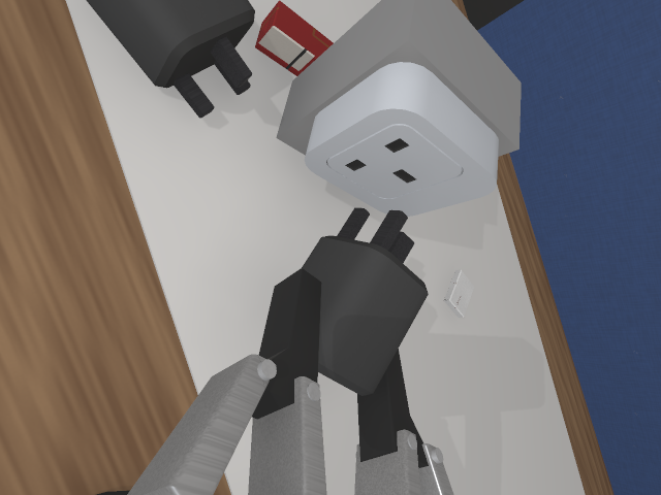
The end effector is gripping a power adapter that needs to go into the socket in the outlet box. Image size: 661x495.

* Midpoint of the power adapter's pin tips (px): [394, 225]
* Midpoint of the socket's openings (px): [392, 167]
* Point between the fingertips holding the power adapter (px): [339, 313]
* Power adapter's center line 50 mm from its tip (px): [327, 337]
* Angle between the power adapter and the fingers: 45 degrees
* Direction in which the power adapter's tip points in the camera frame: [0.52, -0.83, 0.19]
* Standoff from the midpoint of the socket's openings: 21 mm
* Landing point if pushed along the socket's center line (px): [401, 178]
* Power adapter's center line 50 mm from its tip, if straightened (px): [375, 356]
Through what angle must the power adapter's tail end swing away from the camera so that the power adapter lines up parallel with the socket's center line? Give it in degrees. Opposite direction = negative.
-4
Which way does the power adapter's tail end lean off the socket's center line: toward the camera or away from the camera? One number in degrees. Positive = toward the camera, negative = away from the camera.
-4
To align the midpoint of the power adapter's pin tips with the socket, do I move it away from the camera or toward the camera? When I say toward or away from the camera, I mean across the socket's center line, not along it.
Toward
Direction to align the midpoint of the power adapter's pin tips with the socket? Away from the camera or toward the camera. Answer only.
Toward
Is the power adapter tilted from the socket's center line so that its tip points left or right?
Right
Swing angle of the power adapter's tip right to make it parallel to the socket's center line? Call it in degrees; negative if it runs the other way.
-21
